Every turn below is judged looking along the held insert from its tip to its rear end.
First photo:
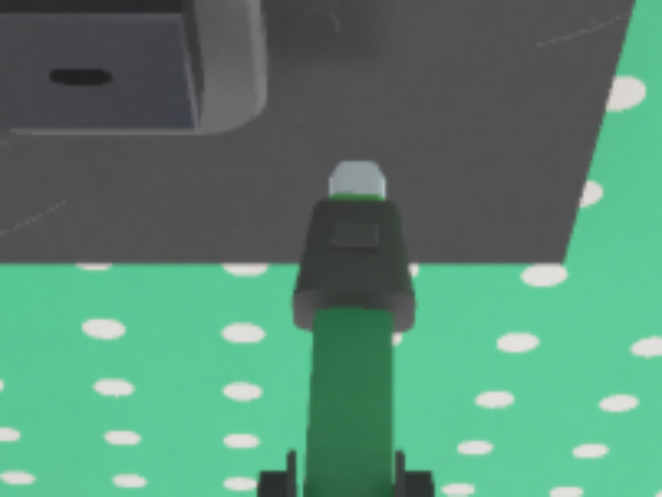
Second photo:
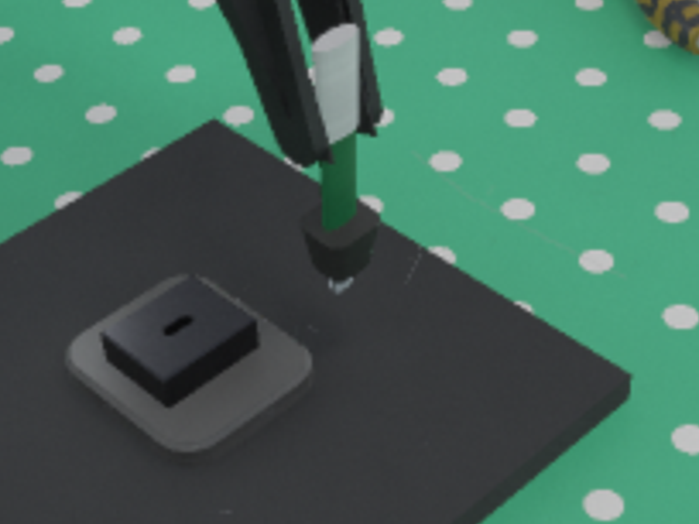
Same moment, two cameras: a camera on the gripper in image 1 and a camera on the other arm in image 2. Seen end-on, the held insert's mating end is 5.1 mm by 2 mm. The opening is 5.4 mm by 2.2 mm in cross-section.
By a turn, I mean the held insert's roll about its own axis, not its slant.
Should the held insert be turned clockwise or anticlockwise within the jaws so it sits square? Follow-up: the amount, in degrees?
0°
